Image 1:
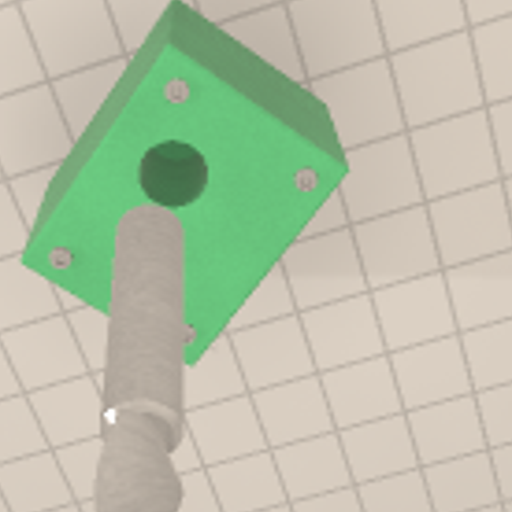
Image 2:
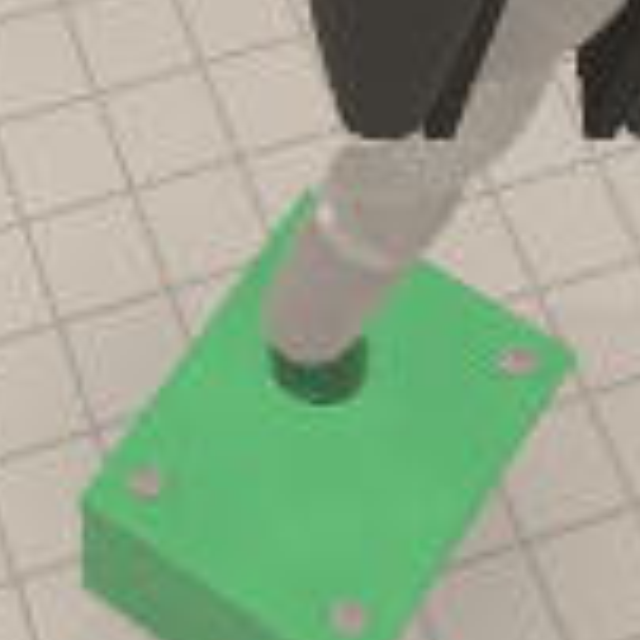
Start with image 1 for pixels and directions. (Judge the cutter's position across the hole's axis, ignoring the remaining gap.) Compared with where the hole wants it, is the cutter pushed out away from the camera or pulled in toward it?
Pushed out

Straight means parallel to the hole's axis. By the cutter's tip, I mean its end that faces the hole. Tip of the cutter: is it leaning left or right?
Left.

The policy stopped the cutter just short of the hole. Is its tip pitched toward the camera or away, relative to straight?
Its tip is pitched toward the camera.

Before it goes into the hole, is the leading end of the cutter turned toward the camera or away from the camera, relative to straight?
toward

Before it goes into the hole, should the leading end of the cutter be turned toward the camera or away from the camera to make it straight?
away

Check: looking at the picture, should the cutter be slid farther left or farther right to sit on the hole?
Farther right
